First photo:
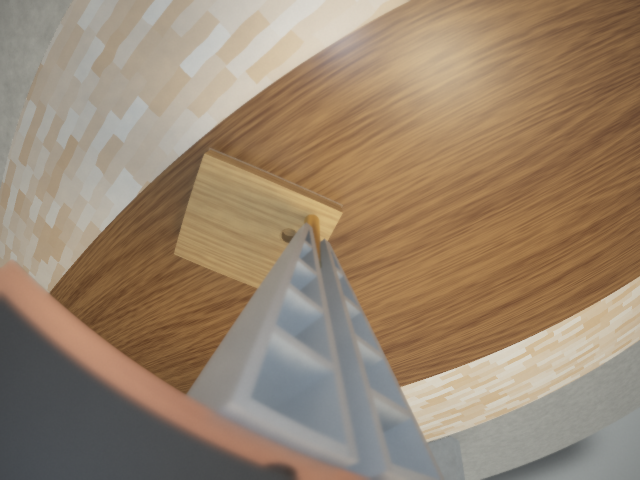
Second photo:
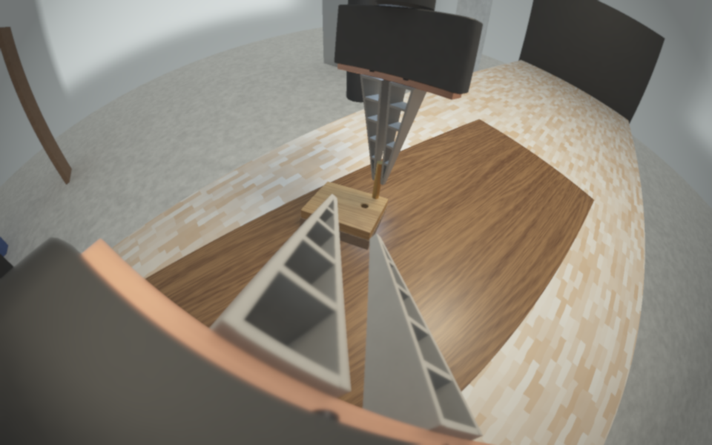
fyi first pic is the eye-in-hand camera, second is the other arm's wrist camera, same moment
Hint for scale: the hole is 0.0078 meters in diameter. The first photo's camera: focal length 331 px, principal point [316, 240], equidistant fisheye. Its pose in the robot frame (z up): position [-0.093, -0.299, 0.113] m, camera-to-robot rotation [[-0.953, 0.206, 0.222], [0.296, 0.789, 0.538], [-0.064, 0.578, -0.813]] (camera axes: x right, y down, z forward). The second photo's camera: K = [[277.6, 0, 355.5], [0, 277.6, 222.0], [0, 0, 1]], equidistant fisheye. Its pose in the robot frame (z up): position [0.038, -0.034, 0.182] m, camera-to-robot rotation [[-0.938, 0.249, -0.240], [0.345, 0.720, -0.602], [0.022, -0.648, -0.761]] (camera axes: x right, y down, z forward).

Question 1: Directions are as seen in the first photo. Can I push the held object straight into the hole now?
No. Move the held object 11 mm left and 11 mm away from the camera. Then slide it straight in.
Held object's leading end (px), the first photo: [311, 221]
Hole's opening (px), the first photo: [288, 236]
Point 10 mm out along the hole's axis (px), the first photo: [287, 246]
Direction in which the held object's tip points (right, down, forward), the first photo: [-0.01, -0.45, 0.89]
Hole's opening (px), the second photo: [364, 205]
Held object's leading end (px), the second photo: [375, 197]
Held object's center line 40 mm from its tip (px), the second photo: [380, 163]
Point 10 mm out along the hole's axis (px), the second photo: [365, 197]
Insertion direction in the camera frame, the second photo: [-0.09, 0.76, 0.65]
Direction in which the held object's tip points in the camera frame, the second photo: [-0.09, 0.76, 0.65]
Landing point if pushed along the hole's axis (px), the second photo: [374, 200]
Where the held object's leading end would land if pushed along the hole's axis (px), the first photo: [311, 218]
